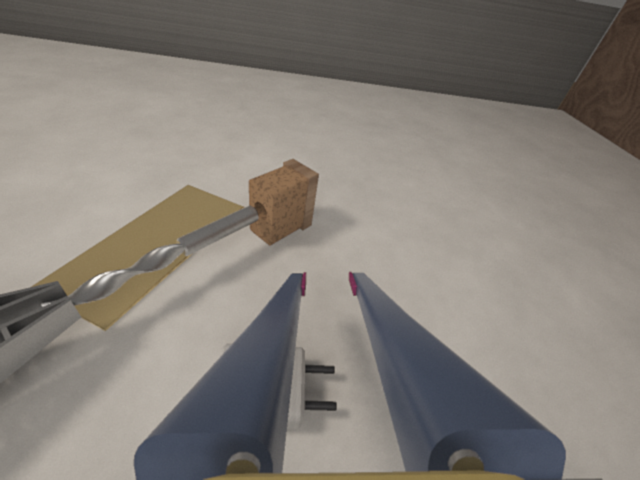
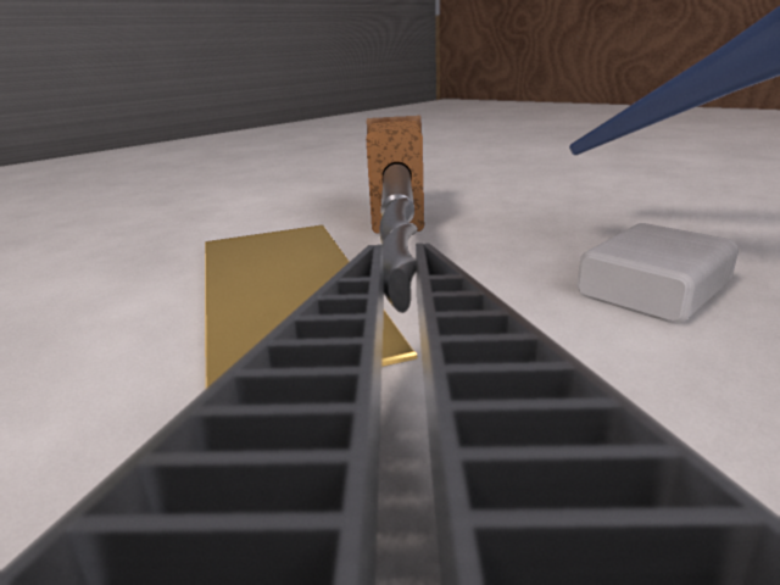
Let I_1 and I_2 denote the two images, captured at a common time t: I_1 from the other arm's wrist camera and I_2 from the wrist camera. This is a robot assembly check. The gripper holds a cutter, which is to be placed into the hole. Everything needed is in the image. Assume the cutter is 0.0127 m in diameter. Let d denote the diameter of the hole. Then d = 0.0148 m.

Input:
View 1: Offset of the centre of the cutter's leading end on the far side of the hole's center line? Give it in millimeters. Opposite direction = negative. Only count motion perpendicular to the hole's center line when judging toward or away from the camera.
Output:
-0.7

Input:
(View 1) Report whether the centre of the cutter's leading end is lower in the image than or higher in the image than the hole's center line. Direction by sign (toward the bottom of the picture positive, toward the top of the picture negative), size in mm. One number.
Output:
-0.8

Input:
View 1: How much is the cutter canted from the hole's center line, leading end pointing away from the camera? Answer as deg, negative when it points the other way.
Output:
0
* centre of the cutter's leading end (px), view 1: (254, 212)
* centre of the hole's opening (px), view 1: (260, 210)
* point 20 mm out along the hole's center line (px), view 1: (238, 221)
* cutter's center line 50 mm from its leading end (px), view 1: (192, 242)
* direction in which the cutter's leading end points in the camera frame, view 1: [0.67, -0.43, 0.61]
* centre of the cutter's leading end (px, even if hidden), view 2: (396, 177)
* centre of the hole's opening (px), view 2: (396, 176)
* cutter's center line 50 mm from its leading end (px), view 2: (397, 206)
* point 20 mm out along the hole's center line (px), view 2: (397, 186)
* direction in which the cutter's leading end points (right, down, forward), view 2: [0.02, -0.42, 0.91]
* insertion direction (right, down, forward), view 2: [0.02, -0.42, 0.91]
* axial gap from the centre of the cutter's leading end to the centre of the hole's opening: 6.3 mm
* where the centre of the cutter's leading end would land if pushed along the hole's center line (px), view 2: (396, 174)
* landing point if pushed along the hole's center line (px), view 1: (260, 209)
